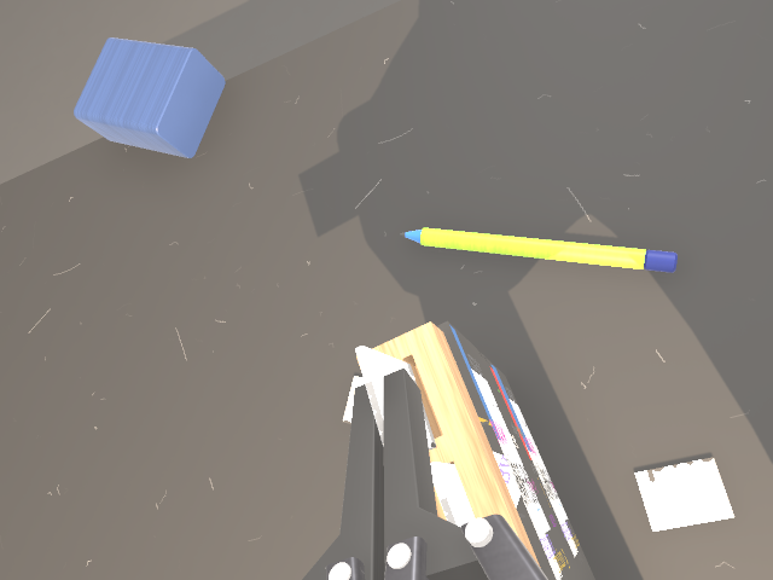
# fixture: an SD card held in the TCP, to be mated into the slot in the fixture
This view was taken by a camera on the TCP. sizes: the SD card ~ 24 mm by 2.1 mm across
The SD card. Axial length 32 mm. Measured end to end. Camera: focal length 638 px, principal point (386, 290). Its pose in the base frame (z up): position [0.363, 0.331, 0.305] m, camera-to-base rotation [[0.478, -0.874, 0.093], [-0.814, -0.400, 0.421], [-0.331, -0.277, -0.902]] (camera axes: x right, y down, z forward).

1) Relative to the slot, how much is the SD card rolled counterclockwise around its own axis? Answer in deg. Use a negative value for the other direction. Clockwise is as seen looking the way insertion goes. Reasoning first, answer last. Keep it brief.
Across its leading end, its midline runs from (407, 365) to (433, 448)
Matched to the slot, that would run from (405, 366) to (435, 447)
So it's rolled about 3° clockwise
Answer: -3

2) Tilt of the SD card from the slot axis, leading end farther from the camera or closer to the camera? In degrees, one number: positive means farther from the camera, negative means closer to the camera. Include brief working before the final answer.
Leading end at (420, 406)
30 mm back along its center line: (375, 395)
If it were straight, that would be at (383, 391)
The difference has a component of 6.2 px farther from the camera
At about 4.0 px/mm, that's 6.2 / 4.0 = 1.6 mm
Its back end leans asin(1.6 / 30) = 3° that way, so its leading end points closer to the camera
Answer: -3

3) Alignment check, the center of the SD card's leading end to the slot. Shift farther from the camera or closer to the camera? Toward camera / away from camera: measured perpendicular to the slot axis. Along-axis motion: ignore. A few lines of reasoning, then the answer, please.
Leading end at (420, 406), slot at (422, 395)
Gap along the axis ≈ 7.5 mm
Pushed straight in, it lands at (427, 409)
Its miss has a component of 10.0 px closer to the camera
Scale that way ≈ 3.35 px/mm
Offset = 10.0 / 3.35 = 3.0 mm
Answer: farther

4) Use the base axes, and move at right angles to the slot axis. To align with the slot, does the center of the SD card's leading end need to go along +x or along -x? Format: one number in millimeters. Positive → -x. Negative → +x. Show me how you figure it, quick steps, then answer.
Move down in the image ≈ -2.9 mm, along [-0.99, -0.10, 0.00]
Move farther from the camera ≈ 3.0 mm, along [-0.10, 0.99, 0.00]
x: -2.9 × -0.99 + 3.0 × -0.1 = 2.6 mm
Answer: -2.6

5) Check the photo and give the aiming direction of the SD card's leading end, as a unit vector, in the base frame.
[0.06, -0.05, -1.00]

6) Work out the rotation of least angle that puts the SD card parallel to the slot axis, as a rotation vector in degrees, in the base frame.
[3, 3, 0]
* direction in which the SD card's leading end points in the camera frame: [0.39, 0.25, 0.89]
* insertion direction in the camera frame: [0.33, 0.28, 0.90]
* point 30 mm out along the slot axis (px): (388, 380)
